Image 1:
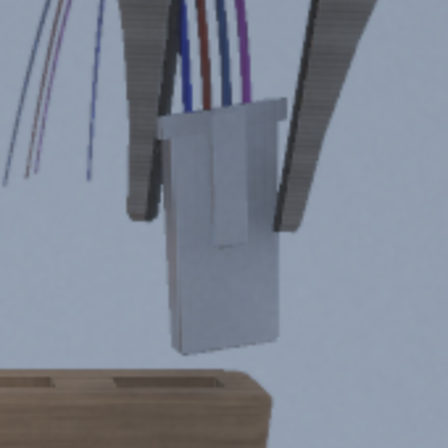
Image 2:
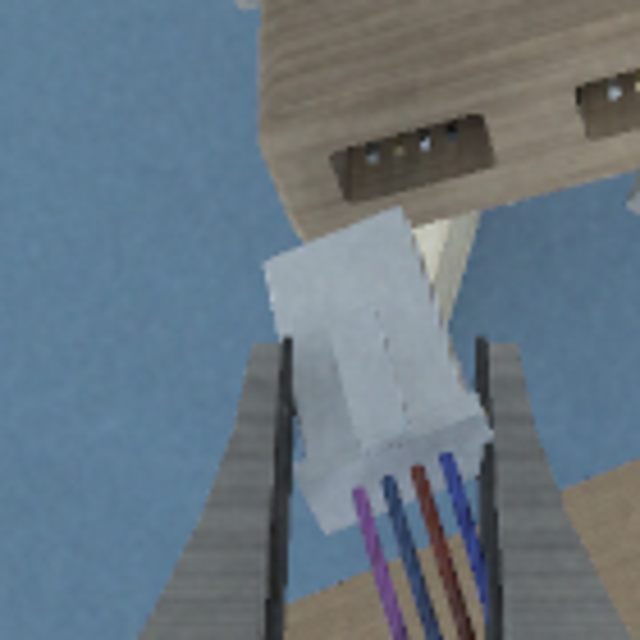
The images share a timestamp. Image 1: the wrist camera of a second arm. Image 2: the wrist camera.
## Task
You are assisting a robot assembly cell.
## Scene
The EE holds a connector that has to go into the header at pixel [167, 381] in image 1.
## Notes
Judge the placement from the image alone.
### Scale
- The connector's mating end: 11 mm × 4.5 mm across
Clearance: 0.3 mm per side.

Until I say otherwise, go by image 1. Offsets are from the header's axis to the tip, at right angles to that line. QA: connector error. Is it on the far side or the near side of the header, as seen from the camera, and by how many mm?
Far side, 6 mm

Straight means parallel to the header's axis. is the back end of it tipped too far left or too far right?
left

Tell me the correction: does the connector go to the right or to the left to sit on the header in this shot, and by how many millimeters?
To the left, 6 millimeters

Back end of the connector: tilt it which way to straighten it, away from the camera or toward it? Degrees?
Away from the camera, 2°

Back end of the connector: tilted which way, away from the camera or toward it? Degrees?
Toward the camera, 2°

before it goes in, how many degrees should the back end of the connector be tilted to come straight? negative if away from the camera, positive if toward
-2°
